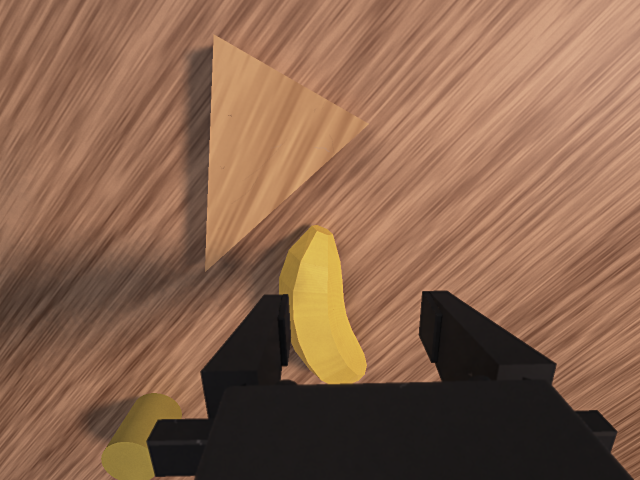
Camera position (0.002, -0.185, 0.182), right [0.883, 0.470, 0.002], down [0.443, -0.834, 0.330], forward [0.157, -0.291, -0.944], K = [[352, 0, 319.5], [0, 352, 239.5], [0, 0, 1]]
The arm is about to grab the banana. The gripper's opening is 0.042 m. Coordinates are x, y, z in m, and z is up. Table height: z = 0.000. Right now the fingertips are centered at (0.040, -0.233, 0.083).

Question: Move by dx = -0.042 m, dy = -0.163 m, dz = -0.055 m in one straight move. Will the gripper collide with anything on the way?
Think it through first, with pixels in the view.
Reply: Path of the gripper's tip: (354, 314) to (145, 450)
Height above the table: 0.083 m to 0.027 m
After 0.149 m, a finger hits the cylinder at (125, 441).
Answer: Yes

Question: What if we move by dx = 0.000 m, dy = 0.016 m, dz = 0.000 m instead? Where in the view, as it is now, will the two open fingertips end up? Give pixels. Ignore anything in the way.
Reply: (313, 276) and (448, 272)

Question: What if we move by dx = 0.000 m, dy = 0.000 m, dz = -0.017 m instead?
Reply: (293, 291) and (407, 288)

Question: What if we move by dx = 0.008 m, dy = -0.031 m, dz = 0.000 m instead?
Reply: (270, 393) and (390, 390)

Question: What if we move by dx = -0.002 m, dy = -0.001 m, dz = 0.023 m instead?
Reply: (273, 362) and (434, 359)

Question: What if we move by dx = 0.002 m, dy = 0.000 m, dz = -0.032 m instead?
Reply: (299, 275) and (401, 273)

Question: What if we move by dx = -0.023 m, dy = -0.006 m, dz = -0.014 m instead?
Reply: (228, 282) and (346, 279)

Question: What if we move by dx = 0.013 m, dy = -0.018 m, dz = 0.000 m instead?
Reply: (299, 372) and (421, 369)
